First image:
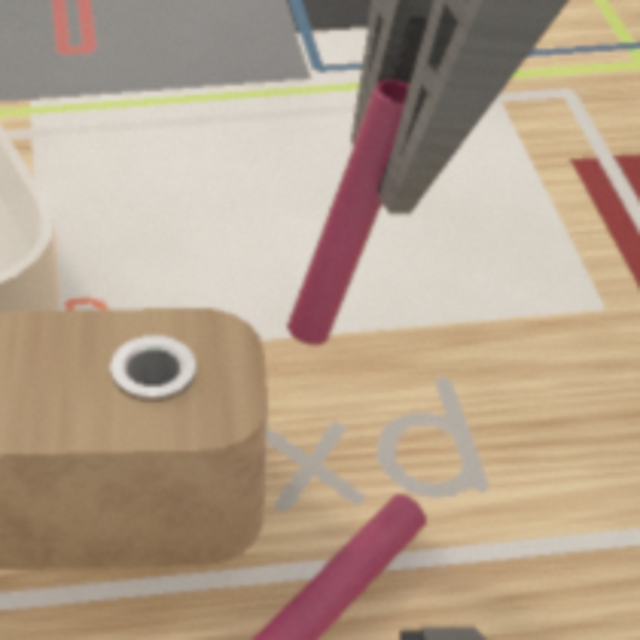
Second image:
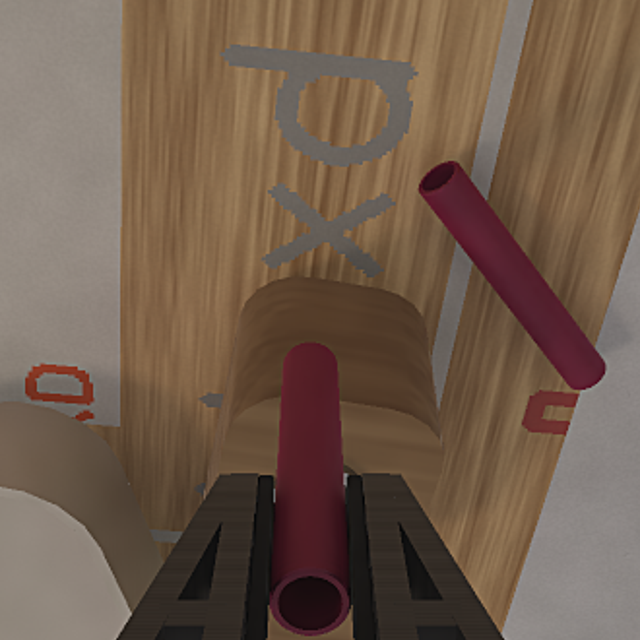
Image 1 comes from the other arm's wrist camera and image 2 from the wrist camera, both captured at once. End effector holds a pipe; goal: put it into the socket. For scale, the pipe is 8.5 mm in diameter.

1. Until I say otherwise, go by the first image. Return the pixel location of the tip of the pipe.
(308, 330)
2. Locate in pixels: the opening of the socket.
(153, 365)
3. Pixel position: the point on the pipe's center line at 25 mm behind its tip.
(347, 229)
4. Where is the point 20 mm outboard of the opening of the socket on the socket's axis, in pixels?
(150, 286)
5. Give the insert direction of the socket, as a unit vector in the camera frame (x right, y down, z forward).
[0.01, 0.76, 0.65]
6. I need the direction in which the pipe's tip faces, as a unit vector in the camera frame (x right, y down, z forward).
[-0.23, 0.76, 0.60]
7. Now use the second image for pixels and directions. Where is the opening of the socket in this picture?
(318, 499)
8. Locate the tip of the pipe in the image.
(310, 367)
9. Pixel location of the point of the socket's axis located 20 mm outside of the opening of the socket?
(317, 598)
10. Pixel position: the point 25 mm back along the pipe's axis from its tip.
(310, 452)
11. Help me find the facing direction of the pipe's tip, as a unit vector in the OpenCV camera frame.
[0.00, -0.30, 0.95]
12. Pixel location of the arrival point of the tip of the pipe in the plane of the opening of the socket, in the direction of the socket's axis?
(310, 362)
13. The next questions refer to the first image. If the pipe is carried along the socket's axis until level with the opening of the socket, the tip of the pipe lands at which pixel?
(307, 334)
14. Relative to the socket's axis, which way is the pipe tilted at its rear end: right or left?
Right
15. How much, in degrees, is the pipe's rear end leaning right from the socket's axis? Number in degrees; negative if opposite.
13.9
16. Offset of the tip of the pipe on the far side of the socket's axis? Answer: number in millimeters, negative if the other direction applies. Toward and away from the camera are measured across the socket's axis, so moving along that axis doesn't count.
8.9
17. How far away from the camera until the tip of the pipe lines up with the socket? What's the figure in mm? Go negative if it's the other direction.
-8.9
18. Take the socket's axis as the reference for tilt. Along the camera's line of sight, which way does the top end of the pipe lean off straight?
Away from the camera
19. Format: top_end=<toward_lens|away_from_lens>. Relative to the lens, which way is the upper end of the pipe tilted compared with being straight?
top_end=away_from_lens
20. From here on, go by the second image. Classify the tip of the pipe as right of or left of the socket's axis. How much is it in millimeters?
Left, 1.6 mm
